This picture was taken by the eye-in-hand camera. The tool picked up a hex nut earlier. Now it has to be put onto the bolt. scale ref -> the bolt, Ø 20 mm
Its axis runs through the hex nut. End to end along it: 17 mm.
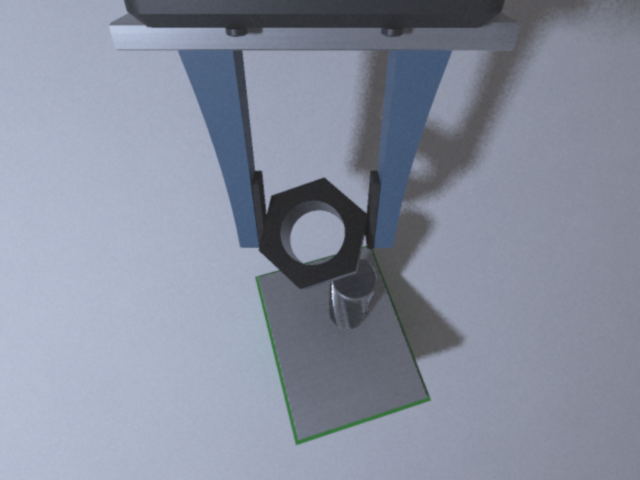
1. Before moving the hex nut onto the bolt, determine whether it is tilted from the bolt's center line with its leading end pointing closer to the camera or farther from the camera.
Farther
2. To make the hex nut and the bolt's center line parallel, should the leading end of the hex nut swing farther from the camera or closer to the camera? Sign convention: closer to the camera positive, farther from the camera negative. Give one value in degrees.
19.1
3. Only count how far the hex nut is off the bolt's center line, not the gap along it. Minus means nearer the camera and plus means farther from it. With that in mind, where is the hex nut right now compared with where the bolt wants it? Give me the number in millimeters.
+3.9 mm
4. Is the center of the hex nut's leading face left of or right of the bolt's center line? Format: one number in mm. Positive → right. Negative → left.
-14.7
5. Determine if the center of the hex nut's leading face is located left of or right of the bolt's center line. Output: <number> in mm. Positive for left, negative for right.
14.7
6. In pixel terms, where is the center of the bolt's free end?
(354, 277)
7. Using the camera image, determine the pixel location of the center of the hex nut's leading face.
(318, 238)
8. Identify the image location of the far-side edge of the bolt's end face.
(355, 257)
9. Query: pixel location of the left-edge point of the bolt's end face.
(332, 275)
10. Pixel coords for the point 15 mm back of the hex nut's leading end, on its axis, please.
(313, 233)
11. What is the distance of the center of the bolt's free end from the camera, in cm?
17.0 cm
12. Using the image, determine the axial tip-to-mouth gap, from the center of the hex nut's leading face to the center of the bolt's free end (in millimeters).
26.5 mm
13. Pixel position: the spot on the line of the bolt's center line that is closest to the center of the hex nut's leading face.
(358, 251)
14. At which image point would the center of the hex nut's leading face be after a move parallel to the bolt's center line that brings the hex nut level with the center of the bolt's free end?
(319, 266)
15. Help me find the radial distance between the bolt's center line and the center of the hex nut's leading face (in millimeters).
15.2 mm
